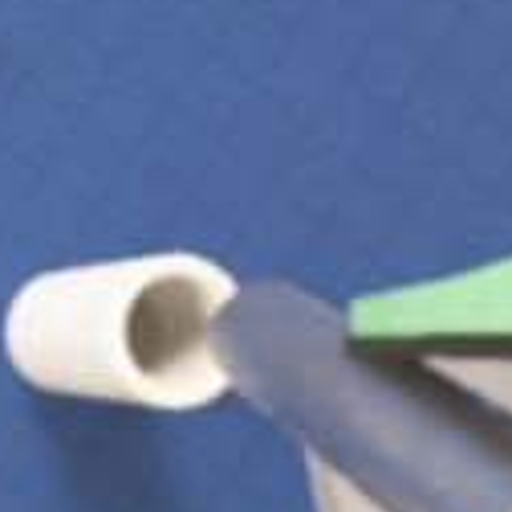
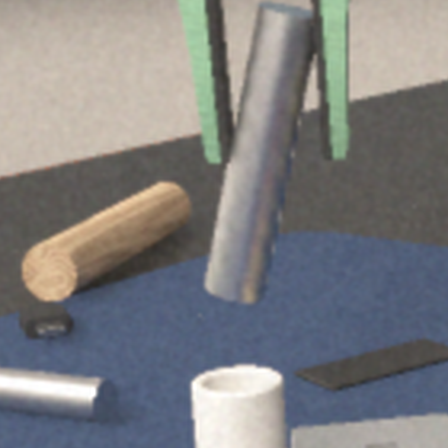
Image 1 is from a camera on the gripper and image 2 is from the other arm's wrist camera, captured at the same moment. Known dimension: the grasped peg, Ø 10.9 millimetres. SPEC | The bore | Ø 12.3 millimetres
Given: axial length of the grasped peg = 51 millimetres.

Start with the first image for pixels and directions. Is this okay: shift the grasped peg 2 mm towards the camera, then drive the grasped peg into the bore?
No. Tilt the grasped peg's back end 15.1 deg up in the image and 3.6 deg away from the camera, pivoting on its tip. Then make that move, and slide it straight in.
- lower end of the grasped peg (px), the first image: (262,335)
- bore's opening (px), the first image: (178,331)
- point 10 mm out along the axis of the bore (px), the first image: (217,331)
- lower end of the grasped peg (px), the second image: (235,290)
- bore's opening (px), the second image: (237,380)
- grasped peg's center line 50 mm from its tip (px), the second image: (289,14)
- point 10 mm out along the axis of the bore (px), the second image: (233,325)
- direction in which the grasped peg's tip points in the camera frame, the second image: [-0.19, 0.94, 0.27]
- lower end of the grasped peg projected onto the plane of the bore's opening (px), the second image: (241,376)
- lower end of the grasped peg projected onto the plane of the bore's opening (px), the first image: (196,336)
